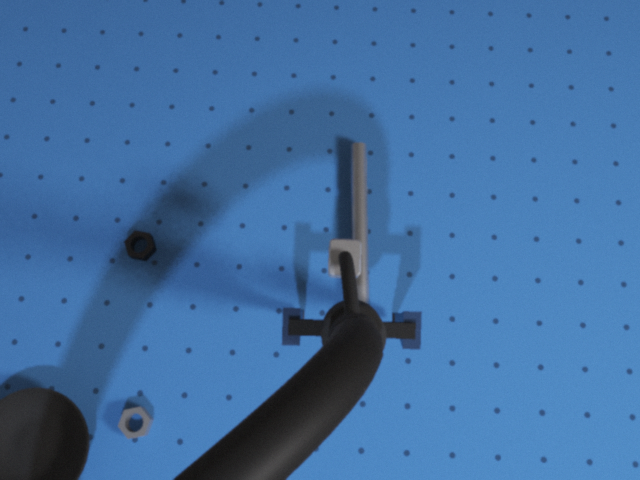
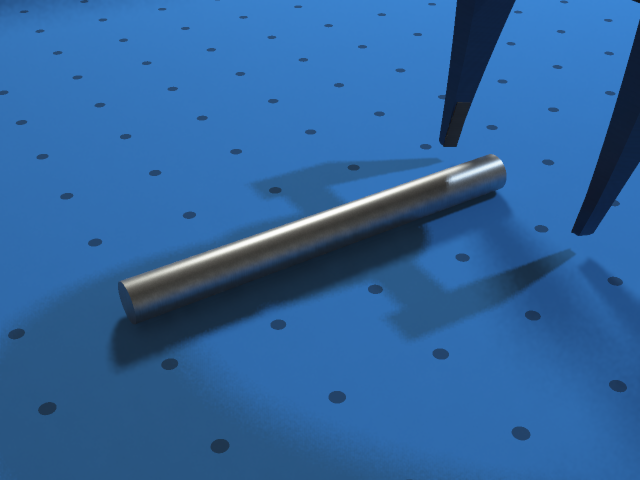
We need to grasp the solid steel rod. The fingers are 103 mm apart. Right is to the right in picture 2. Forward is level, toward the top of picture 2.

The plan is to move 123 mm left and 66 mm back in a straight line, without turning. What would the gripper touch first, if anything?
Nothing
